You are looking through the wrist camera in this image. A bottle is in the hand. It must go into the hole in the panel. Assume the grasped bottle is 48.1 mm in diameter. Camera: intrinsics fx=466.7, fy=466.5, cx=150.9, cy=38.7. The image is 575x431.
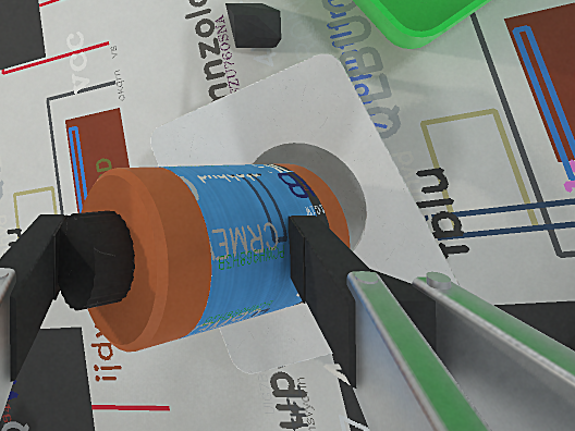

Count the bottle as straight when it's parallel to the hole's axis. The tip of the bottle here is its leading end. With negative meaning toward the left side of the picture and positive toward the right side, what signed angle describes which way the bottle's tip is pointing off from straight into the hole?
+32°
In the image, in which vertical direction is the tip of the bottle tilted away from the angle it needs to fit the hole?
Down
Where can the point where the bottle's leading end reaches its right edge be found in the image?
(347, 238)
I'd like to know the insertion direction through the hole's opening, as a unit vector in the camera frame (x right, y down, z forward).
[0.38, 0.15, 0.91]
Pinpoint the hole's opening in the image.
(300, 204)
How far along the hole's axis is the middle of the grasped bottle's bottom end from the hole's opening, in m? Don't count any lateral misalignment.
Unclear from nearly end-on: probably 0.0000 to 0.0230 m. A side view would settle it.
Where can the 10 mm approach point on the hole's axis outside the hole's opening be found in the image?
(297, 209)
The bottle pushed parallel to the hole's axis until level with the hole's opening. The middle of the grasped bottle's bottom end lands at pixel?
(300, 218)
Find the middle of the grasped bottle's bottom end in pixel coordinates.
(295, 228)
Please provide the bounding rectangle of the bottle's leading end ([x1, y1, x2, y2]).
[252, 169, 347, 292]
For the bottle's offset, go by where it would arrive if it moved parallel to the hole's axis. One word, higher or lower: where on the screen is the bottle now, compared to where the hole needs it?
lower
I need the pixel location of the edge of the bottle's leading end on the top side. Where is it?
(294, 169)
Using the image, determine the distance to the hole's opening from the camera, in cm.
22.0 cm
